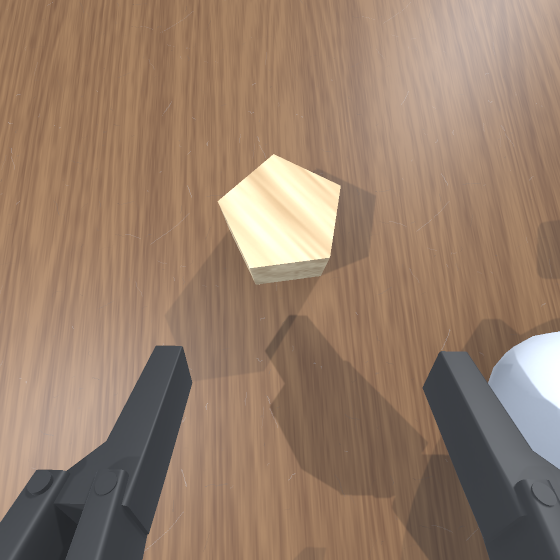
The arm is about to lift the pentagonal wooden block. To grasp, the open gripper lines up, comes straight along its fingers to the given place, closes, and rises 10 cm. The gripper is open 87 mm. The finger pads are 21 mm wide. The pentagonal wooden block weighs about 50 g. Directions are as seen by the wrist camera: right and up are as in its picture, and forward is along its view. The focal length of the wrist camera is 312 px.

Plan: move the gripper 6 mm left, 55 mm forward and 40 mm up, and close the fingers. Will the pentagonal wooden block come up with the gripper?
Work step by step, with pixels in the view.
Open fingertips: (207, 263) and (369, 266)
Their height above the table: 12 mm
Way in: clear.
The fingers overlap it by 20 mm from their tips.
Width at the pads: 45 mm
Once gripped, the pads press on it about 20° from head-on.
Weight: about 50 g
Center of mass: (282, 226)
The pads can hold that.
Answer: Yes
